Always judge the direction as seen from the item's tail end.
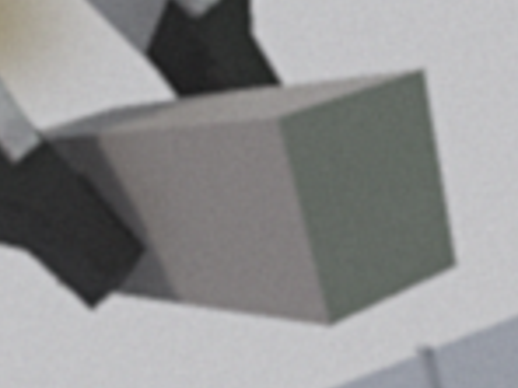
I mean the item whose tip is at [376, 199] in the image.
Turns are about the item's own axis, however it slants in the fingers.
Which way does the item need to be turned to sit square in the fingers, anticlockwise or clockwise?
clockwise
